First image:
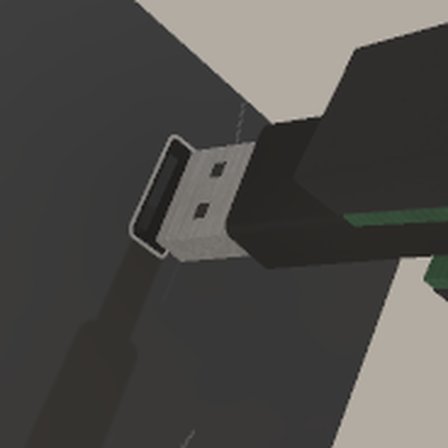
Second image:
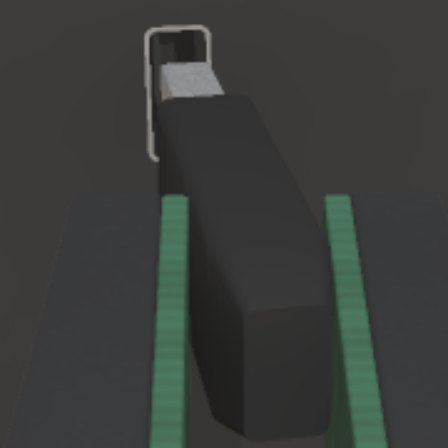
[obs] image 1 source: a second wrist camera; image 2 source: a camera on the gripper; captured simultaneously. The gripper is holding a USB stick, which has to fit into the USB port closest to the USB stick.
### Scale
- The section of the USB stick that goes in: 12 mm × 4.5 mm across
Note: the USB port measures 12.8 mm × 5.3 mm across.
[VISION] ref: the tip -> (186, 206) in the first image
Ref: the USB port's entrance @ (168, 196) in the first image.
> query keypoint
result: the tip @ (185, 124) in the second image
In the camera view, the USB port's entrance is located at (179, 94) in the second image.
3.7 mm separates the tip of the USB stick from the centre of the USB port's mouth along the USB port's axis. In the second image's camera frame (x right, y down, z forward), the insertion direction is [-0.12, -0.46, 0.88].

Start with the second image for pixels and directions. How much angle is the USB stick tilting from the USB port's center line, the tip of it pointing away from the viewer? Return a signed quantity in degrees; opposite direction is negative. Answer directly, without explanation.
2.3
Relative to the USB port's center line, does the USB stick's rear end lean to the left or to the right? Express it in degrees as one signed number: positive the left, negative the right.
-3.3
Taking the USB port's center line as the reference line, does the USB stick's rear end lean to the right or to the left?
Right
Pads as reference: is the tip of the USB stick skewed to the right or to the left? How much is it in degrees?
8.7° left
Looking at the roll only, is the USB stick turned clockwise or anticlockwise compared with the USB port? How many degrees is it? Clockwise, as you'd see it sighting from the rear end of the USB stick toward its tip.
0.5° clockwise
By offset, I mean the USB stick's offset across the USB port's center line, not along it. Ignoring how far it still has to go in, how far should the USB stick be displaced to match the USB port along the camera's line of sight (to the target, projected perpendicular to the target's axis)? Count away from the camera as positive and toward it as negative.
-1.5 mm
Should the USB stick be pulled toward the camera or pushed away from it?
pulled
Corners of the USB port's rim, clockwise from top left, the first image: (173, 135), (204, 161), (163, 256), (129, 231)
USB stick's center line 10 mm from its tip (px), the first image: (251, 198)
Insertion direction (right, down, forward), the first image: [-0.75, 0.02, 0.66]
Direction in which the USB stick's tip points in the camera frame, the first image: [-0.80, 0.04, 0.60]
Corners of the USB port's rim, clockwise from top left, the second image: (148, 31), (205, 29), (208, 155), (153, 158)
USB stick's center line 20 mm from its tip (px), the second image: (219, 208)
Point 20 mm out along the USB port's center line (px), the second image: (199, 184)
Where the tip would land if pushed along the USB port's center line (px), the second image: (182, 109)
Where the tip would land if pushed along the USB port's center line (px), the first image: (165, 208)
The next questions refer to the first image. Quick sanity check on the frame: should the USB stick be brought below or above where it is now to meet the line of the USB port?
Above
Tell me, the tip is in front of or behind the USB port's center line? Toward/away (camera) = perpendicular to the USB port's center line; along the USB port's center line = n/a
In front
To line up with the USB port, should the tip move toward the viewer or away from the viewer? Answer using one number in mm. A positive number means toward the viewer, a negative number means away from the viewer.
-0.7
